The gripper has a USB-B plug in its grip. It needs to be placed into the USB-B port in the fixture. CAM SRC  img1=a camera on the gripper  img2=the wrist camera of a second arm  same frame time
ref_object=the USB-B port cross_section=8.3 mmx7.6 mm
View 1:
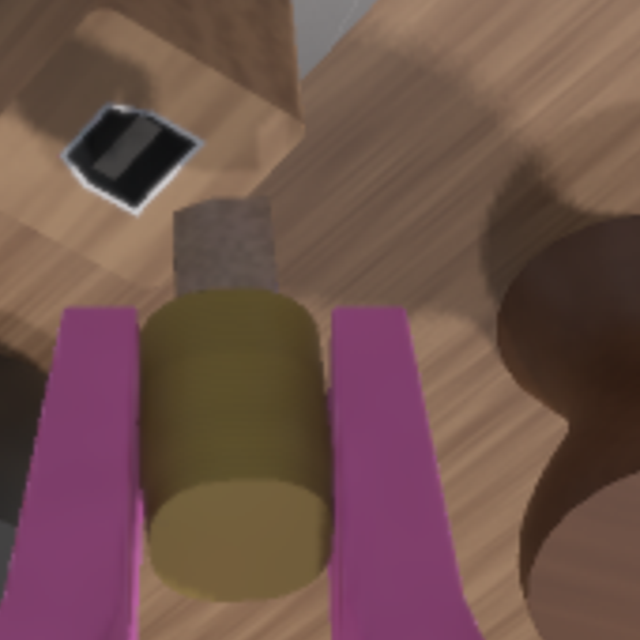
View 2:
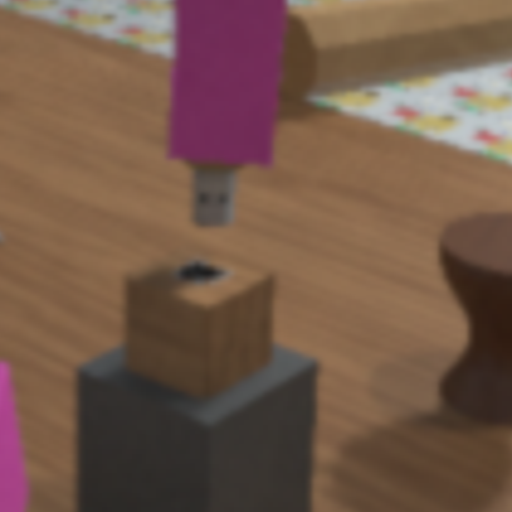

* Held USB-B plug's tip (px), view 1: (220, 236)
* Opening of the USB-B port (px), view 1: (127, 154)
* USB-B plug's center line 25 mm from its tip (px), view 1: (237, 487)
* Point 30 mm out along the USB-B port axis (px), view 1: (122, 435)
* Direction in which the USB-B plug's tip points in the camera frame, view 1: [-0.06, -0.54, 0.84]
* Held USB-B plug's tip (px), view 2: (212, 220)
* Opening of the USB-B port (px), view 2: (200, 273)
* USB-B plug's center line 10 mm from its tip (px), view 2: (214, 170)
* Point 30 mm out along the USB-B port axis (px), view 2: (203, 122)
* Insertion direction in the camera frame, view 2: [-0.05, 0.95, 0.29]
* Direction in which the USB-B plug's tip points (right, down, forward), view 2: [-0.06, 0.96, 0.27]
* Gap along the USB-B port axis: 8 mm
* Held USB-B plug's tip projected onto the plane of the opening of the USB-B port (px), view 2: (211, 258)
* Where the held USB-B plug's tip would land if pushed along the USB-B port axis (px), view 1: (218, 170)
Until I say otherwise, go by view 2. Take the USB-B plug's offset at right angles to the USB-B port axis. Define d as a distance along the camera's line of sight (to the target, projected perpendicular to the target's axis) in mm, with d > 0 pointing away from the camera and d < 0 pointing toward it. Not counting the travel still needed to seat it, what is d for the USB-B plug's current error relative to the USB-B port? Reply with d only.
7
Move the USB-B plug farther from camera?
No
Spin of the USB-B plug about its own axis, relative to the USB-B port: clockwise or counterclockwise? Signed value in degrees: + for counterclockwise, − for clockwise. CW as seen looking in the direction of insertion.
37
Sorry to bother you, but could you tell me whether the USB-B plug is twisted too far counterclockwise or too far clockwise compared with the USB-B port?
Counterclockwise
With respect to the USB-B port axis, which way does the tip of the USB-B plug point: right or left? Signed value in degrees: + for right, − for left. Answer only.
-1
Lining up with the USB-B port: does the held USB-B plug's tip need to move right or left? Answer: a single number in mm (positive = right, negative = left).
-2
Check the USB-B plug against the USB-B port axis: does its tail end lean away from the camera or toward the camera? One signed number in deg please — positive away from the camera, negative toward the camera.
1
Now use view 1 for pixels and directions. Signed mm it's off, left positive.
-7 mm
